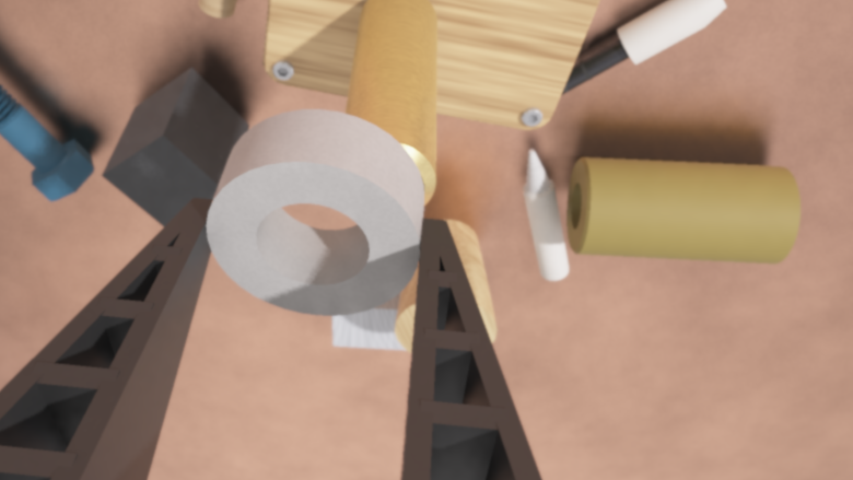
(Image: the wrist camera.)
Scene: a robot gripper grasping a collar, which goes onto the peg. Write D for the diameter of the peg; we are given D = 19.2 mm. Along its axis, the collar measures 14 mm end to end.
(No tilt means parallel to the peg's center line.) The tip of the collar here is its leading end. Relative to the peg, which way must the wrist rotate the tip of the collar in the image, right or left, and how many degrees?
Left, 2 degrees

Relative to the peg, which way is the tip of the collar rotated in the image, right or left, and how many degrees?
Right, 2 degrees

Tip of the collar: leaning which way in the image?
Right

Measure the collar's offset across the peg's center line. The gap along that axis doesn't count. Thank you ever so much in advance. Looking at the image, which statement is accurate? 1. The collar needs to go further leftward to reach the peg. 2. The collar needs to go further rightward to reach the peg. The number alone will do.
2

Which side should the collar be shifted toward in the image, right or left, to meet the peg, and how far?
Right, 11.1 mm
